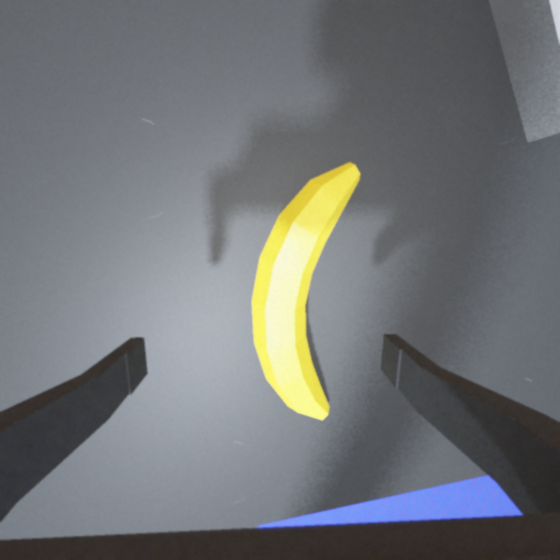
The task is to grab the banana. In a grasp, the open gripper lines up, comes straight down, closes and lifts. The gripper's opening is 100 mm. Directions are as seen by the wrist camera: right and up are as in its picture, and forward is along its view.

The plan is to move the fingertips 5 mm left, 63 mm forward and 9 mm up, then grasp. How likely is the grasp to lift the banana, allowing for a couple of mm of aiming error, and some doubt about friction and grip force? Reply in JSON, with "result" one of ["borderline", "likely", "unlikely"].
{"result": "borderline"}

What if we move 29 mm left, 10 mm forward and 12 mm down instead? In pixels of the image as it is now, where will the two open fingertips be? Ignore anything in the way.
(93, 375) and (313, 371)

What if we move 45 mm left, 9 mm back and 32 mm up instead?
(16, 277) and (277, 276)
